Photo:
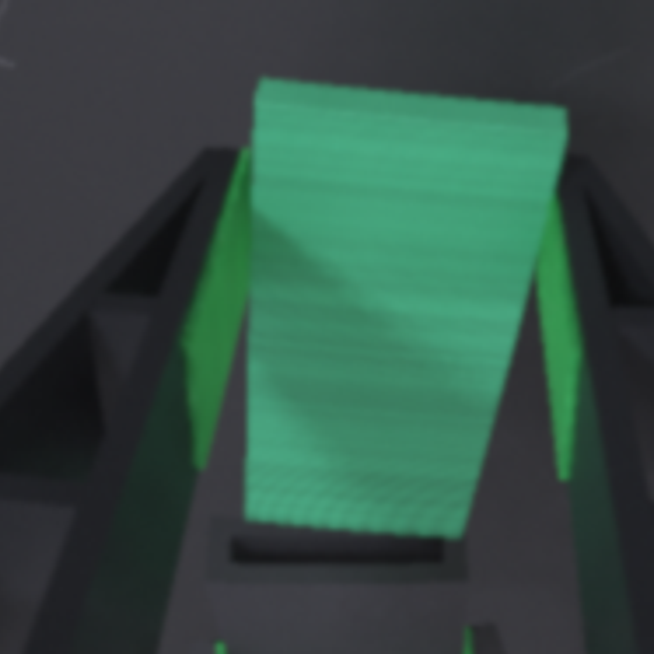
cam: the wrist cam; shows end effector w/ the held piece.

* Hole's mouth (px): (336, 550)
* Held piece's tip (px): (354, 518)
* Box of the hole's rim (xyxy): [228, 534, 444, 563]
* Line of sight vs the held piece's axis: 30°
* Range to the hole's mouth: 17.2 cm
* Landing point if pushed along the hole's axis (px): (356, 540)

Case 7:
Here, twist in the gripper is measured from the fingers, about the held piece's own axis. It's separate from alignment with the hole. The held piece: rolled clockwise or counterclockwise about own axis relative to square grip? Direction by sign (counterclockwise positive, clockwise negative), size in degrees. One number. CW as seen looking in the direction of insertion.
0

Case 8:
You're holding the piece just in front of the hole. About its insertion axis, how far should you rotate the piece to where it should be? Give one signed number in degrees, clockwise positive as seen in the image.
-3°

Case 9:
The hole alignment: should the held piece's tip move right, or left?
Left

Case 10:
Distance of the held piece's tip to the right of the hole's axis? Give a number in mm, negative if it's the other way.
+3
